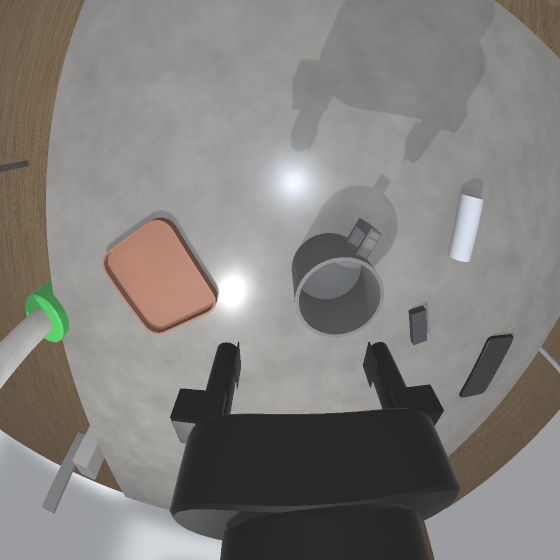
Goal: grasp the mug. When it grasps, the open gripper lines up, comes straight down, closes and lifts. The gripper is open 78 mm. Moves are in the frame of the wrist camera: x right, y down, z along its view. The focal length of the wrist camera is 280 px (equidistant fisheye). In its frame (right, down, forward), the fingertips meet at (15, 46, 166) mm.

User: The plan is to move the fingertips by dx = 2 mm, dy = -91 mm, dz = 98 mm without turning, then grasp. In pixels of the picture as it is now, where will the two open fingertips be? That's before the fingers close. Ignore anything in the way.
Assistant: (256, 232) and (337, 234)

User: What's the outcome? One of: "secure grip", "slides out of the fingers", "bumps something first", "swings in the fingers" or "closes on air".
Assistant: bumps something first
